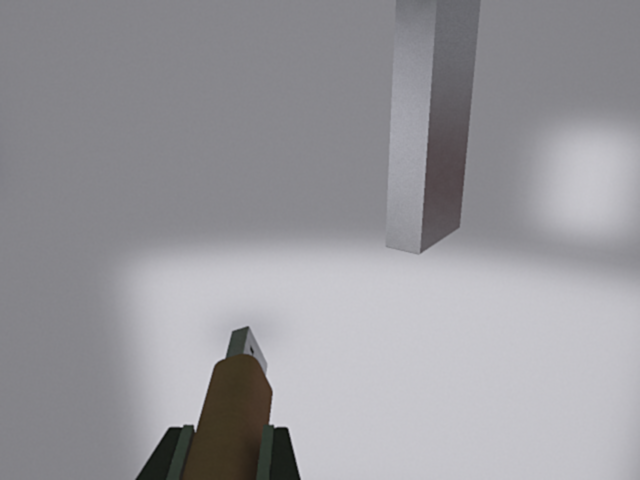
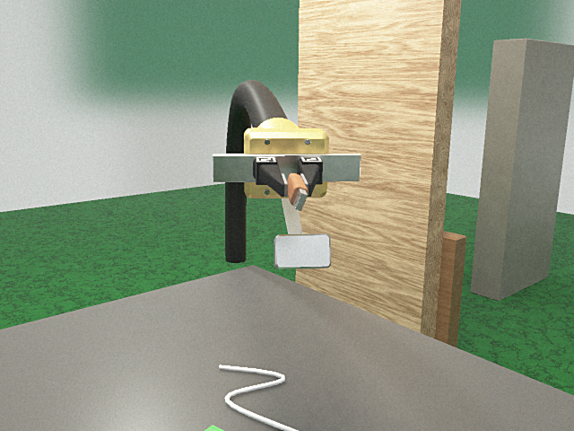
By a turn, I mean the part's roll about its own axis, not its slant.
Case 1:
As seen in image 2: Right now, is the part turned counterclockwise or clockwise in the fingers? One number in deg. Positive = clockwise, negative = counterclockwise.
20

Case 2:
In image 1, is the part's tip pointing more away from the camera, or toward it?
Away

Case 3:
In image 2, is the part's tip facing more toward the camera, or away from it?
Toward

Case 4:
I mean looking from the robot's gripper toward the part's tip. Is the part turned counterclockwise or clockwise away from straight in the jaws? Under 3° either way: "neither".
Counterclockwise

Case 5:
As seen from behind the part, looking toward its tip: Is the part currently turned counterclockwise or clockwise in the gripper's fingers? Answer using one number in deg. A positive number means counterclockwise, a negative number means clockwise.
20
